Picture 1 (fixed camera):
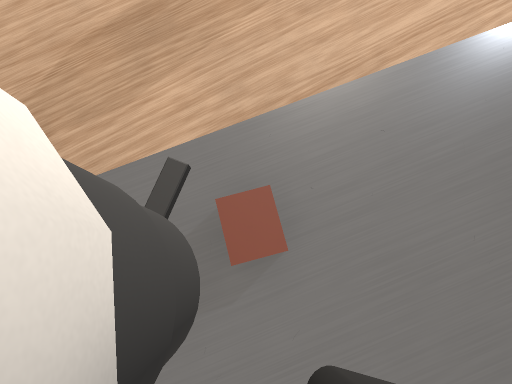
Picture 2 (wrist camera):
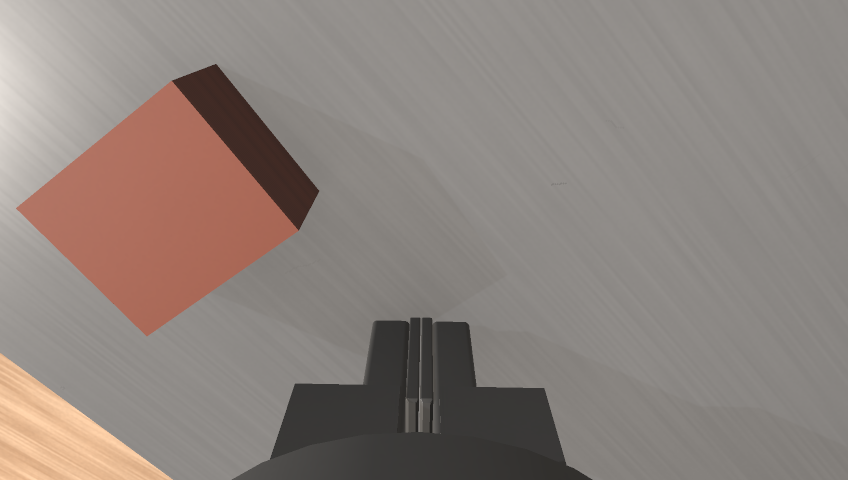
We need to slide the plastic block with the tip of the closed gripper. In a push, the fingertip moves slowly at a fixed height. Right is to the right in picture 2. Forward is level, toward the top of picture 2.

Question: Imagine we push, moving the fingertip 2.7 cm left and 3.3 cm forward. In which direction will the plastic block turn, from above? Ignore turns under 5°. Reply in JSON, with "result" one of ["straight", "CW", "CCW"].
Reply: {"result": "CCW"}
